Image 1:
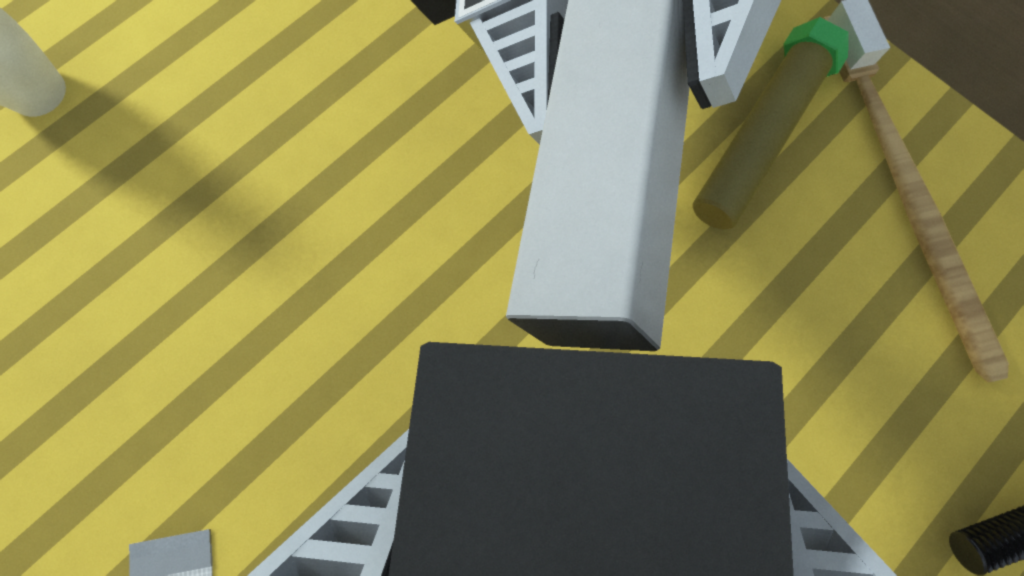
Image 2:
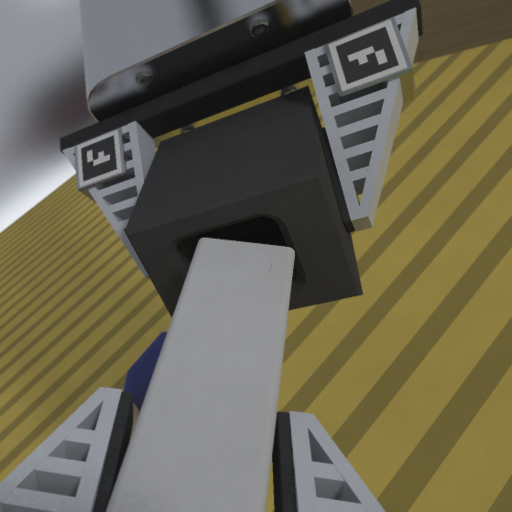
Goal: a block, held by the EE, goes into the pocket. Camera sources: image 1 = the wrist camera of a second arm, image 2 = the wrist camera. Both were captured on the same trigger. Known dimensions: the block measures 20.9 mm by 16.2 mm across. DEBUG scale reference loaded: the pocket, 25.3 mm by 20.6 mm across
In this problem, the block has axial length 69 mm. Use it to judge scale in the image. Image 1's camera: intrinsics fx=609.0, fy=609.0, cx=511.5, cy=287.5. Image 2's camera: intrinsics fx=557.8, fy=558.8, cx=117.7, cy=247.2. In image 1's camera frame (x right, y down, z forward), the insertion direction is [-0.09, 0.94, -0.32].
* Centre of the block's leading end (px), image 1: (583, 335)
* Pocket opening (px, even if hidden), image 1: (602, 376)
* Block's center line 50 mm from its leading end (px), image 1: (623, 75)
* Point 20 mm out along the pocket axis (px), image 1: (606, 258)
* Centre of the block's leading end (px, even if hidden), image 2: (244, 269)
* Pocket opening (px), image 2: (235, 266)
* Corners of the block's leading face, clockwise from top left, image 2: (200, 237), (293, 247), (287, 301), (200, 289)
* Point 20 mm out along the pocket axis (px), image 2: (230, 321)
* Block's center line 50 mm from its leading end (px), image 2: (201, 463)
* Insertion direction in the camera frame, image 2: [0.22, -0.56, 0.80]
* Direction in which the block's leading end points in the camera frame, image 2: [0.31, -0.59, 0.75]
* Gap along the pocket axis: 0.6 cm
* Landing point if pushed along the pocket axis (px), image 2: (245, 255)
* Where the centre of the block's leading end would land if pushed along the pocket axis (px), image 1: (581, 371)
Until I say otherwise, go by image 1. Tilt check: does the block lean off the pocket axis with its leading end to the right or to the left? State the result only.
Left
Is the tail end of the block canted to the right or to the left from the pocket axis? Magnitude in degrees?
Right, 5.7°
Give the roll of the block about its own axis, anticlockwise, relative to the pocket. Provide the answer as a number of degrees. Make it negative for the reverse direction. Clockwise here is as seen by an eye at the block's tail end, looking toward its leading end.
-22.7
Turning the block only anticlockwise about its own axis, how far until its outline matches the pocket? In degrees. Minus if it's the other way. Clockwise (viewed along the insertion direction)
22.7
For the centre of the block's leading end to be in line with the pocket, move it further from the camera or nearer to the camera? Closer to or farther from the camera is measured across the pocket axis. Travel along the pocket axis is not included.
Further
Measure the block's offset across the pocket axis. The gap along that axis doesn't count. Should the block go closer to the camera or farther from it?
Farther
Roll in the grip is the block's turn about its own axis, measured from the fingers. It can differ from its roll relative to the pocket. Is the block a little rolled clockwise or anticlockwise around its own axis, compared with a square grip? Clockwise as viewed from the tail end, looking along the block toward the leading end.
Anticlockwise
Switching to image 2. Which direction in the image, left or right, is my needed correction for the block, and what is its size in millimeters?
Left, 2 mm
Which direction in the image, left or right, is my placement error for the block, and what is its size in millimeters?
Right, 2 mm
